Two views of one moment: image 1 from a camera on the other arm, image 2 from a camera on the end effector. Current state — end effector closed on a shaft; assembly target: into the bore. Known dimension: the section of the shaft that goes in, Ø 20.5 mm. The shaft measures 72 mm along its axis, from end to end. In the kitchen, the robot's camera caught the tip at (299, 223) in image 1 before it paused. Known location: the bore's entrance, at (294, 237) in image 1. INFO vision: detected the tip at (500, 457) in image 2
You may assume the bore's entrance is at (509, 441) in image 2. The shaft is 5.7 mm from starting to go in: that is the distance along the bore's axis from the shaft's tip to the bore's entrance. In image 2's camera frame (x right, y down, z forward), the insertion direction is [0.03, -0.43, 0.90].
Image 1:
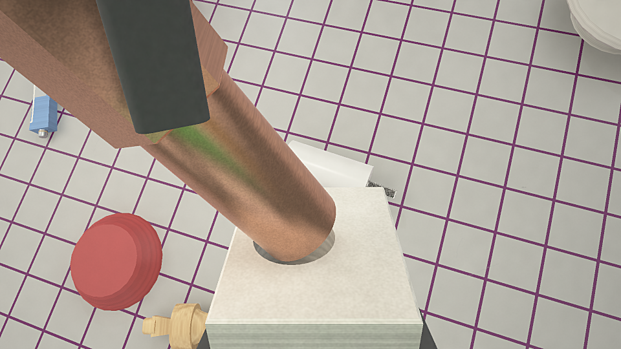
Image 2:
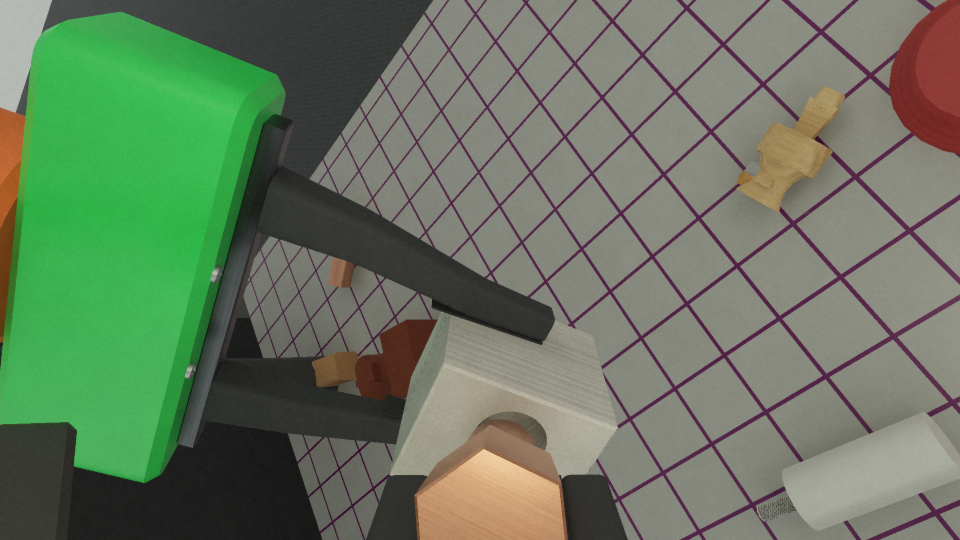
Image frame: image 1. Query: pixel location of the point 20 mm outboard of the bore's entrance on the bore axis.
(290, 168)

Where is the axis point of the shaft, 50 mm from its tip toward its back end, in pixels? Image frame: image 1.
(141, 66)

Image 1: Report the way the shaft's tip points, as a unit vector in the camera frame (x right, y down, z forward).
[0.51, 0.61, 0.60]

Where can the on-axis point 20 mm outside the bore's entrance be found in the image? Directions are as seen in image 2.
(511, 495)

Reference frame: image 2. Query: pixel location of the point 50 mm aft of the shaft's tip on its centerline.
(495, 500)

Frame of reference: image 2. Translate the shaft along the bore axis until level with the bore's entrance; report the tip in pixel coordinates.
(500, 443)

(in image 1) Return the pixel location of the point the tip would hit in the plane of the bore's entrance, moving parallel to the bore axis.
(300, 242)

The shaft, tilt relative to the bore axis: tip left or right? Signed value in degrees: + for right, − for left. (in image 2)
1

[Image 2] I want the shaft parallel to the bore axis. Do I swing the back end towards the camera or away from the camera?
Away

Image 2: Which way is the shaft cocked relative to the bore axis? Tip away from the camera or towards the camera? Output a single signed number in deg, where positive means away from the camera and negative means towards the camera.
33

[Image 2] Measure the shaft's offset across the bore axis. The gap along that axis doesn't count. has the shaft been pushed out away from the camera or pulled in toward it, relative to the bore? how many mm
pushed out away from the camera, 0.6 mm

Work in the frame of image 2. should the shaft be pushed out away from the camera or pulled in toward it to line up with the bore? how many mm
pulled in toward the camera, 0.6 mm

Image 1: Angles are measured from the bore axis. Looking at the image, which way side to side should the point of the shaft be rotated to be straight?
Left

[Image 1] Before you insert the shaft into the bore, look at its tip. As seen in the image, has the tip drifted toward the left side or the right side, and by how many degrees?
The right side, 31 degrees
